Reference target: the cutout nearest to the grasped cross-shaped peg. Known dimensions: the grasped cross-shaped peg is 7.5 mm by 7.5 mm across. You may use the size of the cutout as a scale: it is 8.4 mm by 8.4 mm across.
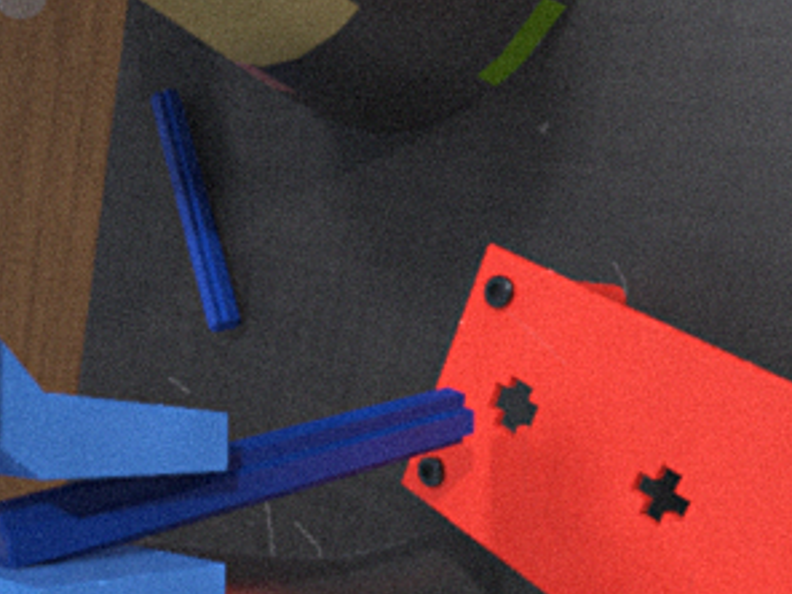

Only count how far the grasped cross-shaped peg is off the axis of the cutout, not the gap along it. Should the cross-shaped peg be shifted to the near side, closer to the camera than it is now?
Yes

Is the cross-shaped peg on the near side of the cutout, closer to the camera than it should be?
No

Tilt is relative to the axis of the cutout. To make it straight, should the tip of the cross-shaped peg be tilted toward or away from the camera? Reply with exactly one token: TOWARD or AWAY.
AWAY

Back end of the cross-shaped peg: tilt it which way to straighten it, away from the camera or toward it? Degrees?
Toward the camera, 6°

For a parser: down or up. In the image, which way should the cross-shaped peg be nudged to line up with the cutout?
up

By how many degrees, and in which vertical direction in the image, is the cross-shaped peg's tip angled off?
10° up

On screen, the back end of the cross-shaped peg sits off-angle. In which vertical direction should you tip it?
Up

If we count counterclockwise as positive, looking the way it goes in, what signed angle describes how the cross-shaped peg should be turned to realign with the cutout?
-12°

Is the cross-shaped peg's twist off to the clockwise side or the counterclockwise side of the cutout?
counterclockwise

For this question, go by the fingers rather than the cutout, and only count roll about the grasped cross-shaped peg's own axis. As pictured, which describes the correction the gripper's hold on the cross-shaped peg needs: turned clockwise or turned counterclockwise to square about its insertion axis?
It needs to be turned counterclockwise.

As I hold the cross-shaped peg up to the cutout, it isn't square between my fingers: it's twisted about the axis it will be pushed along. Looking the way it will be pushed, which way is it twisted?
Clockwise
